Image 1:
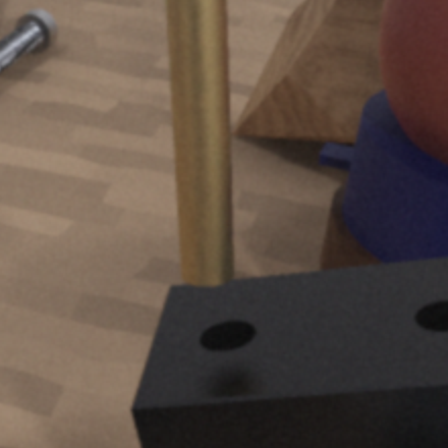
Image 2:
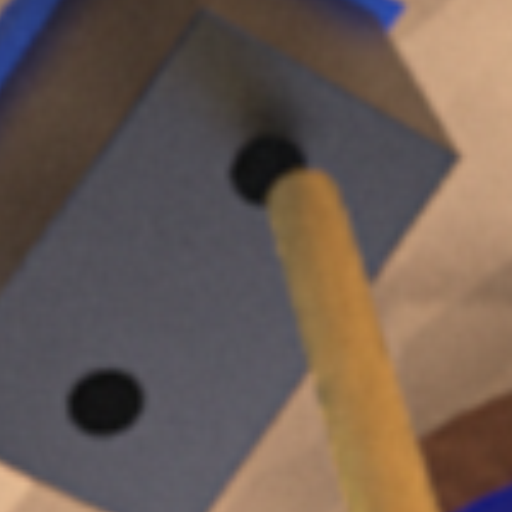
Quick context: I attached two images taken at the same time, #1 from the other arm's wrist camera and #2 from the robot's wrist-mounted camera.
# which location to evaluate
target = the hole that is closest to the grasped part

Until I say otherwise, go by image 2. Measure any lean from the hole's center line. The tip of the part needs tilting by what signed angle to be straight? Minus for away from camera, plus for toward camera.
-7°
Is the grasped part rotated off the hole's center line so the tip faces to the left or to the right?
right
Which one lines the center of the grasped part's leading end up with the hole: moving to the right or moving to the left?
left
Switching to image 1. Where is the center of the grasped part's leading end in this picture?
(207, 274)
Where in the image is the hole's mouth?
(227, 335)
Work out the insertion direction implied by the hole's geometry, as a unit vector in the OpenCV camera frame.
[0.18, 0.78, 0.60]
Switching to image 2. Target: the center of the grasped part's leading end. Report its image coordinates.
(304, 202)
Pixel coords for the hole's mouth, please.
(268, 171)
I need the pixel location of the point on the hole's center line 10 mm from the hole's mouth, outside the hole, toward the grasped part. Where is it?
(291, 225)
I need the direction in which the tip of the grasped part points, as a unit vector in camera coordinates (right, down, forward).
[-0.27, -0.46, 0.85]
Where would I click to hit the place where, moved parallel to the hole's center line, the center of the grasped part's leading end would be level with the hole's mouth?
(288, 167)
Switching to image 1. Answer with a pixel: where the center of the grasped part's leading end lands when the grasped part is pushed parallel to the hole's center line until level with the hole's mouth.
(219, 330)
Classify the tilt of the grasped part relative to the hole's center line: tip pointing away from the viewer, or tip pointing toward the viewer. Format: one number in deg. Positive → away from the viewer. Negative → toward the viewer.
-2
